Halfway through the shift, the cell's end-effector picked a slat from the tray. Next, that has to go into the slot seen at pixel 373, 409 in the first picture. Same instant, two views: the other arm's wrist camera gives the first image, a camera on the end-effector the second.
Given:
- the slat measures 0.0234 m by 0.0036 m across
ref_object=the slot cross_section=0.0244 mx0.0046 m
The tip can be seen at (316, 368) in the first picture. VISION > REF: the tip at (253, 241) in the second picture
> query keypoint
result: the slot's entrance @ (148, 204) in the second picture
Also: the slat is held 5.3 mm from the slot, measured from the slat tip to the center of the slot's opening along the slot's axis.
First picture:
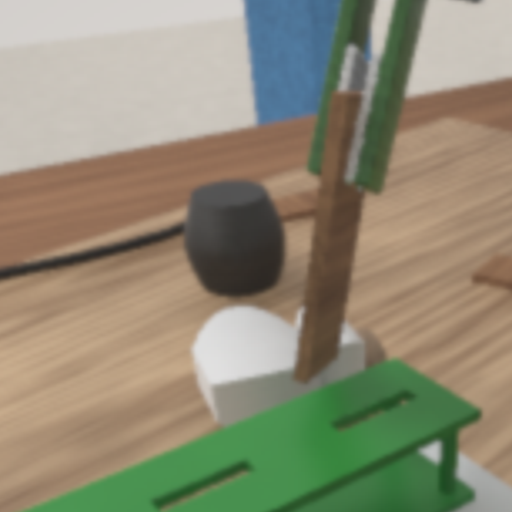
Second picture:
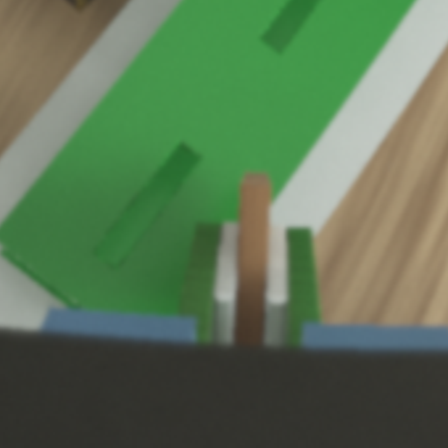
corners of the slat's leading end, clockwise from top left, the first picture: (292, 380), (325, 354), (338, 358), (306, 384)
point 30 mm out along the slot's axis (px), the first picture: (370, 297)
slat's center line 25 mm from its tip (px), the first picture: (330, 271)
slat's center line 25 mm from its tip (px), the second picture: (252, 255)
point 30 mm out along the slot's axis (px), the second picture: (161, 173)
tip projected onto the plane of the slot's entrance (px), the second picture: (248, 245)
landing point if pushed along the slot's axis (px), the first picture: (317, 386)
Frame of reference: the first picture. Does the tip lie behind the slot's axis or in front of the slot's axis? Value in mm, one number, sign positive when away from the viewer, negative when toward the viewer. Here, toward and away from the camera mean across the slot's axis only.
12.1
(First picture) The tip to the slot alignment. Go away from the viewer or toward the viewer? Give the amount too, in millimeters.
toward, 12.1 mm
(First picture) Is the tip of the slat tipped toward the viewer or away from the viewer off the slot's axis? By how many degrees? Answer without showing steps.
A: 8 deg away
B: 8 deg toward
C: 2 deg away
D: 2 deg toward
B
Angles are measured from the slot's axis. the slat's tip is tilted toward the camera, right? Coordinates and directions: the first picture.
yes
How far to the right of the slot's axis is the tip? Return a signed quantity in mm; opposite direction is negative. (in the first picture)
-14.0
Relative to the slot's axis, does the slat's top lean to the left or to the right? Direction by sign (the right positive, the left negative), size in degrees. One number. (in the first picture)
12
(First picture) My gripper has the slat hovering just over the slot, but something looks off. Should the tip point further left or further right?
Further right.
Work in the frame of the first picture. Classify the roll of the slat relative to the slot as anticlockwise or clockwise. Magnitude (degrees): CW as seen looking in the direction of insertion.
anticlockwise, 34 deg
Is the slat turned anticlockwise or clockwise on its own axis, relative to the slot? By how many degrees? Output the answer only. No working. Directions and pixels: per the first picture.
anticlockwise, 34 deg
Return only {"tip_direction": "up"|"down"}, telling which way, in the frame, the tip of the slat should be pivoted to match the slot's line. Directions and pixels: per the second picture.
{"tip_direction": "down"}
